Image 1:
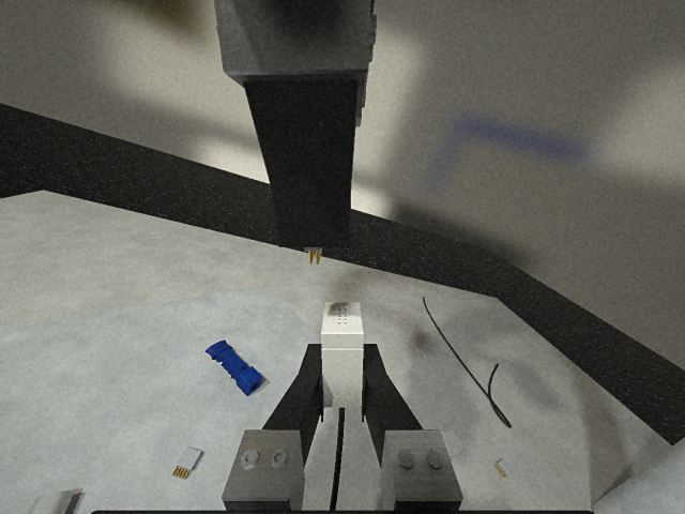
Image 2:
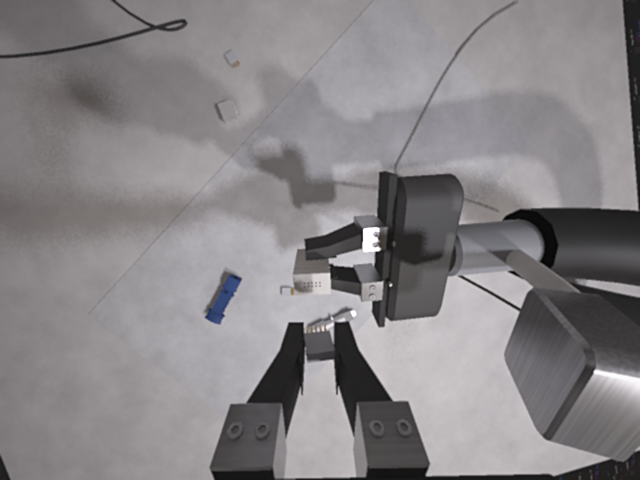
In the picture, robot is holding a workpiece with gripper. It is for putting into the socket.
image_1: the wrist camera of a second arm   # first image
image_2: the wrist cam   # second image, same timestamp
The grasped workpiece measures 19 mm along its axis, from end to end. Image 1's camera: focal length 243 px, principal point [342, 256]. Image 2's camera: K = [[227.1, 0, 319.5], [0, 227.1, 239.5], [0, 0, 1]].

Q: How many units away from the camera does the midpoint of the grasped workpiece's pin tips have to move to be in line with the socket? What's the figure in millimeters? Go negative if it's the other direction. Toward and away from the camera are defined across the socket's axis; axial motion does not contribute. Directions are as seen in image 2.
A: -10.0
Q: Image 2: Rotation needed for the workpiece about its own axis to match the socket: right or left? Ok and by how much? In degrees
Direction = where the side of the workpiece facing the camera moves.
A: left, 2°
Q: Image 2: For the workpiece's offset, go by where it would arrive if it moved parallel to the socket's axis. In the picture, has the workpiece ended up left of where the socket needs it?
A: No
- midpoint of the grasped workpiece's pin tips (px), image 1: [316, 257]
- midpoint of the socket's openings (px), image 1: [342, 315]
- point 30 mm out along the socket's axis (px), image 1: [342, 248]
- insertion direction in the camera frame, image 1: [0.00, 0.95, 0.32]
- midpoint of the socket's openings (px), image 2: [312, 284]
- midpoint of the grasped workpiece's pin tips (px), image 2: [315, 327]
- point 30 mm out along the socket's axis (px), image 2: [310, 317]
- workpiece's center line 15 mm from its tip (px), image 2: [319, 349]
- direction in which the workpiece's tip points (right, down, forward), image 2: [-0.15, -0.38, 0.91]
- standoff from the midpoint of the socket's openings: 27.2 mm
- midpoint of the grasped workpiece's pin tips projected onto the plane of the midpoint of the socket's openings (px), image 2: [315, 297]
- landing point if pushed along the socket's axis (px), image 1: [318, 318]
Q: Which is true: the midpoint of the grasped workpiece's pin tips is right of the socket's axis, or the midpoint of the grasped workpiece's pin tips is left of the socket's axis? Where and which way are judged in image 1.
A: left
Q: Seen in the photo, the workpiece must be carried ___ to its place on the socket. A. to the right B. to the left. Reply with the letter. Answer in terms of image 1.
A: A
